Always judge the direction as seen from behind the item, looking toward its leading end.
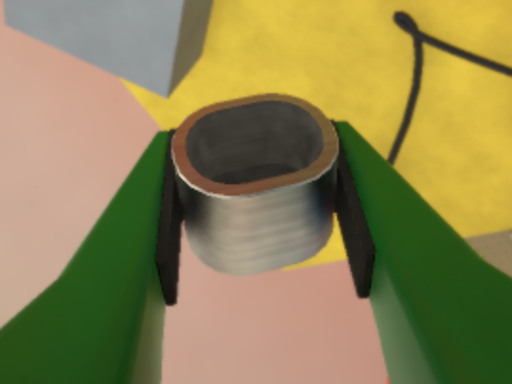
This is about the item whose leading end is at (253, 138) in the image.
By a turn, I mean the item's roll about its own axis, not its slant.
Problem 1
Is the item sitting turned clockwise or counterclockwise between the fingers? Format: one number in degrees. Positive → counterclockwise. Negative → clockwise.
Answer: -12
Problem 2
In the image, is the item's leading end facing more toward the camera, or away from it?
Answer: Toward
